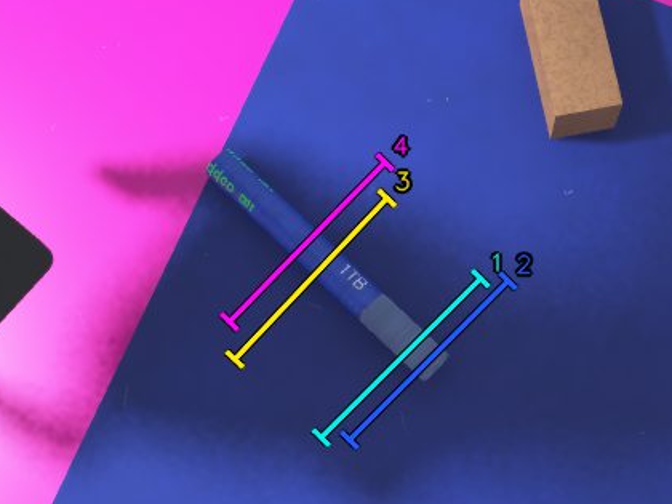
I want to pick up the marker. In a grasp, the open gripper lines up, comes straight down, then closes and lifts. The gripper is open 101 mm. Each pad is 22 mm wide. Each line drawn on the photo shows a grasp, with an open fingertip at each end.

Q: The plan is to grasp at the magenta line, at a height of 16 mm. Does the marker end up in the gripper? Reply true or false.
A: false
